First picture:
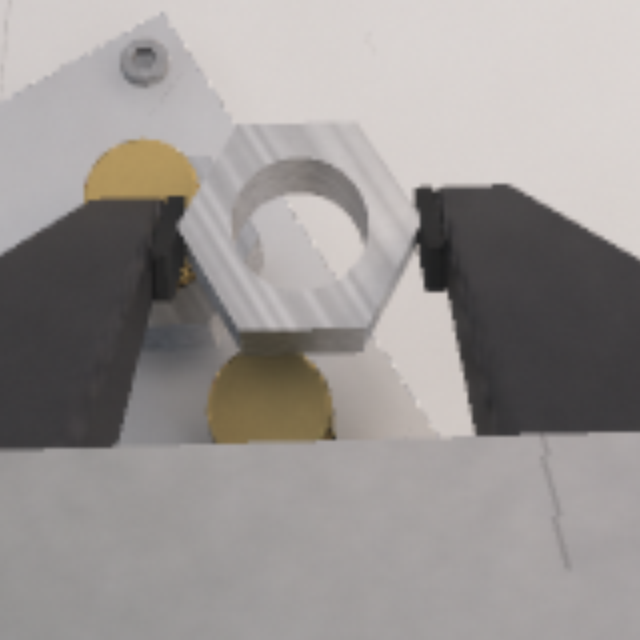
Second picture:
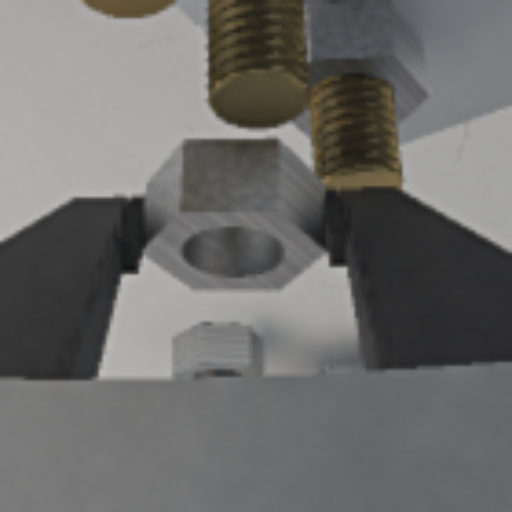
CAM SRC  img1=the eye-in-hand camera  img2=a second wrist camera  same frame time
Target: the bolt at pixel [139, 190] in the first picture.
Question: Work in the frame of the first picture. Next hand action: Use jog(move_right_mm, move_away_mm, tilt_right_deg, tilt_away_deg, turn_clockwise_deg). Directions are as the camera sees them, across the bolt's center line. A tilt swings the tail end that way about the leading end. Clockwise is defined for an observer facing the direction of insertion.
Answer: jog(-13.5, 11.7, -2, 2, 0)
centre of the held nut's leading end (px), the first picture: [299, 254]
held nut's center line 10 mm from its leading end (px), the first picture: [299, 223]
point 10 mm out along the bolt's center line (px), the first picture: [125, 153]
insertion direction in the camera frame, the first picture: [0.05, 0.47, 0.88]
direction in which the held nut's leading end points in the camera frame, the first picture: [0.01, 0.44, 0.90]
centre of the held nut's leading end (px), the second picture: [235, 181]
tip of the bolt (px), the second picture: [359, 193]
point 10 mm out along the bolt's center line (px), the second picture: [365, 261]
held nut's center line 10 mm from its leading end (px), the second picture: [233, 251]
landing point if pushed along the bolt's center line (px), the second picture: [235, 167]
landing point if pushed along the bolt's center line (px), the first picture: [300, 261]

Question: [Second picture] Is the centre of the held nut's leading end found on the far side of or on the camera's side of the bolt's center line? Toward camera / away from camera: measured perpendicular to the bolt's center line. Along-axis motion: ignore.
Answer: camera's side
